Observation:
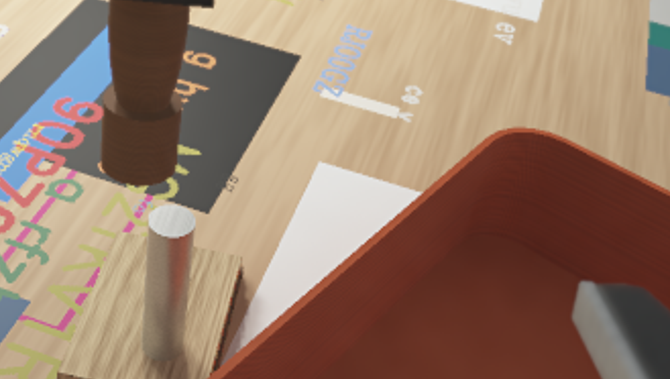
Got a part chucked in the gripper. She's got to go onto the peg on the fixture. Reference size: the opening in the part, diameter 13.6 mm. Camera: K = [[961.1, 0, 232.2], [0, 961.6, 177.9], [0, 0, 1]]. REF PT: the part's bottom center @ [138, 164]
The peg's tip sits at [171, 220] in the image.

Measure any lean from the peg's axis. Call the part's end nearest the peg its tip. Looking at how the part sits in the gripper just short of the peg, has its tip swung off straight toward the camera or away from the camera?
Its tip has swung 5° toward the camera.
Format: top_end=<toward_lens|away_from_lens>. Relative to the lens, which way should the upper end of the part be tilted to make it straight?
top_end=toward_lens
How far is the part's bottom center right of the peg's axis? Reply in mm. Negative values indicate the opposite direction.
-9.2
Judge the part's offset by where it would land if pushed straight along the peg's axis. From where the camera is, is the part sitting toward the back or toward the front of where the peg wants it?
front
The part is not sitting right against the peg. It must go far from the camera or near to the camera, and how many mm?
Far from the camera, by 19.6 mm.
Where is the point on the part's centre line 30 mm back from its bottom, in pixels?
[146, 49]
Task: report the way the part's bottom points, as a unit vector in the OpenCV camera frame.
[-0.11, 0.81, 0.57]
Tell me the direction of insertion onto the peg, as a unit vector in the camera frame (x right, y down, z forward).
[-0.10, 0.76, 0.65]
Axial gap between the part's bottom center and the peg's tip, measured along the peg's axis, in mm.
35.5 mm
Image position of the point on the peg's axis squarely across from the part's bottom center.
[179, 116]
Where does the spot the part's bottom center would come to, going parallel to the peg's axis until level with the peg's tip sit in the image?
[133, 271]
